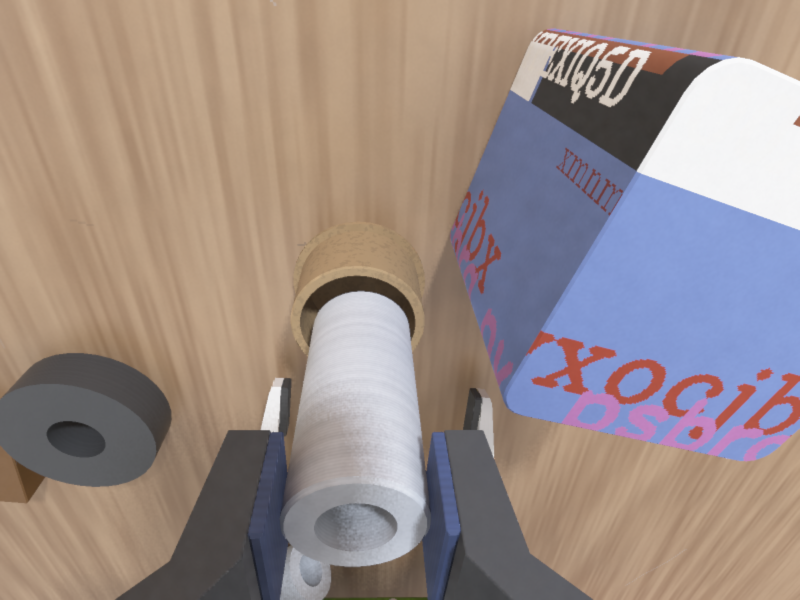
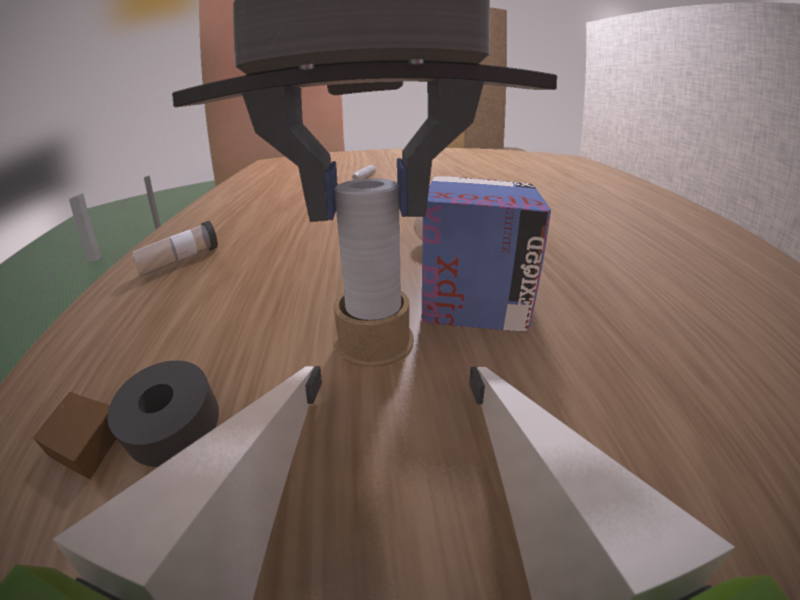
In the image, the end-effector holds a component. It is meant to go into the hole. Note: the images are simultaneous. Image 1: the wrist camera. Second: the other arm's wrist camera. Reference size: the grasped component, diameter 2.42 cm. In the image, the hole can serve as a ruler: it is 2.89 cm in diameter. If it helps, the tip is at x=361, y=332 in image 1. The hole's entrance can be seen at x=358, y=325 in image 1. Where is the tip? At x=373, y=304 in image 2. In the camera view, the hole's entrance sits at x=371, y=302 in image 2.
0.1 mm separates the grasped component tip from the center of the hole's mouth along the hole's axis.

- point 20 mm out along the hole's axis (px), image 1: x=356, y=380
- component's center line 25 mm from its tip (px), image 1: x=359, y=404
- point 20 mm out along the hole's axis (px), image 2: x=368, y=260
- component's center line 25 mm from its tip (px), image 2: x=370, y=251
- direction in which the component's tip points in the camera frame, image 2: [0.02, 0.86, 0.52]
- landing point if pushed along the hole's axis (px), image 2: x=373, y=304
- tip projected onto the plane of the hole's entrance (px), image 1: x=361, y=331
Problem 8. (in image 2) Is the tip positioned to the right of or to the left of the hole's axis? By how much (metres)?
0.0008 m right
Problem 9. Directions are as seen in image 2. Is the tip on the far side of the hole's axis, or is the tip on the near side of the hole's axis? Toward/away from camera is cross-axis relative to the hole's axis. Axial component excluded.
near side
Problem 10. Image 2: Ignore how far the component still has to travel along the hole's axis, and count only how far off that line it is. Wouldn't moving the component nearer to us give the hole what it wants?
No
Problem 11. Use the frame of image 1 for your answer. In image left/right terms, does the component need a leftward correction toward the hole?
Yes
